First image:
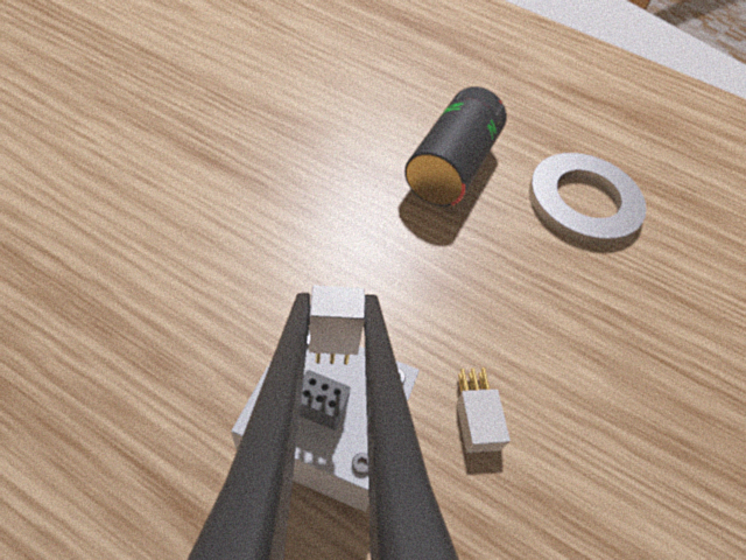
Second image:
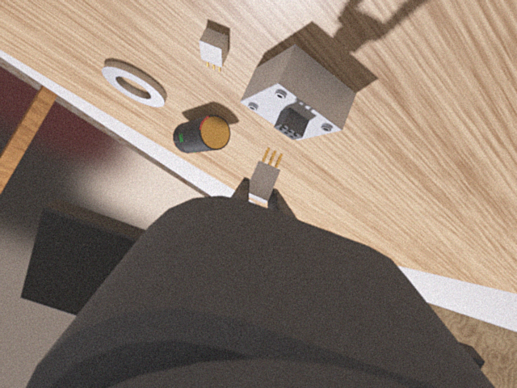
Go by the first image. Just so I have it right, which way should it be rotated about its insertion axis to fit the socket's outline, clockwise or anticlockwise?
Clockwise

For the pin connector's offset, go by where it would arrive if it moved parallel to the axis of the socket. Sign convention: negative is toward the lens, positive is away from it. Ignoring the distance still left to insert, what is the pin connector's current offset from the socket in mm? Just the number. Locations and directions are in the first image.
5.9

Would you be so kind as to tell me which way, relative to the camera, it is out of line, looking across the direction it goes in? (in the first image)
Away from the camera

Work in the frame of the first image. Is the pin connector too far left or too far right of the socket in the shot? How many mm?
Right, 1.5 mm

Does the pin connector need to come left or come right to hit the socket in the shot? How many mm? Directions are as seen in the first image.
Left, 1.5 mm
